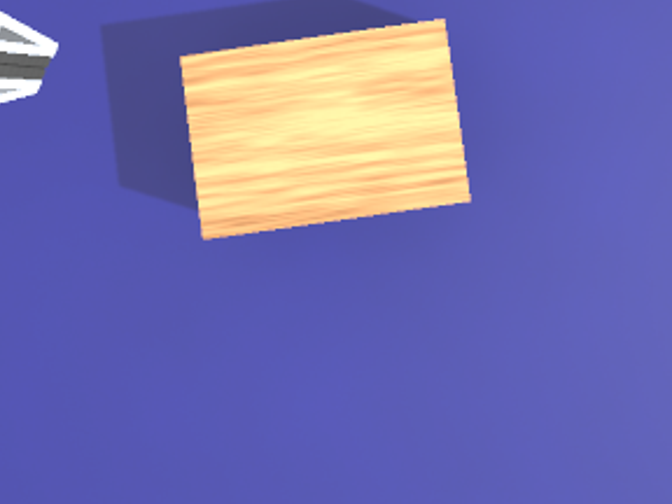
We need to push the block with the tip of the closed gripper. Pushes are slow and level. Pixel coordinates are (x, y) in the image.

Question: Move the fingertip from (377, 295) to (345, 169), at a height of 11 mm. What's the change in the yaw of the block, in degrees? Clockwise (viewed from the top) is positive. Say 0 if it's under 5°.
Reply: 0
